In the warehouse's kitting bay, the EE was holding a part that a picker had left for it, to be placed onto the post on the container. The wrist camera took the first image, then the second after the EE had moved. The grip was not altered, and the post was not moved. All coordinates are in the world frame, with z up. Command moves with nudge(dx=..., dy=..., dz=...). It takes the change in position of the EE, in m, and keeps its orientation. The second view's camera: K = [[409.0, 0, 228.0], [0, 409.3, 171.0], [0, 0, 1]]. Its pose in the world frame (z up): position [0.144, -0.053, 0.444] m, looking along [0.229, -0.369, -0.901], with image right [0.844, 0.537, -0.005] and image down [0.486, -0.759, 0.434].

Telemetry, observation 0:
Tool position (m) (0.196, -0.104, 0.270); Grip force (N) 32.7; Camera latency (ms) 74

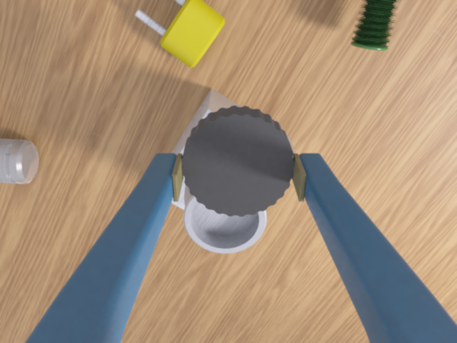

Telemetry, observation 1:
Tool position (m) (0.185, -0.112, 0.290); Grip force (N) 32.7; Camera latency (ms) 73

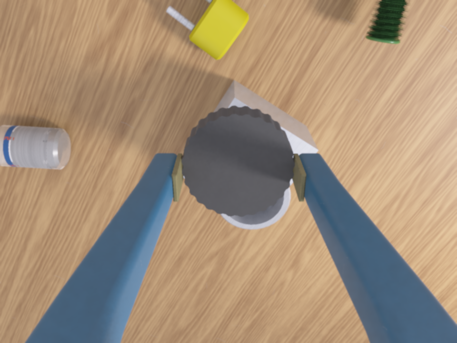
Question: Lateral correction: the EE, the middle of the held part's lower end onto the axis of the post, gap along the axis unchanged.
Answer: nudge(dx=0.024, dy=-0.023, dz=0.000)
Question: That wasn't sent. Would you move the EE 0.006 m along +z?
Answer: nudge(dx=0.000, dy=0.000, dz=0.006)
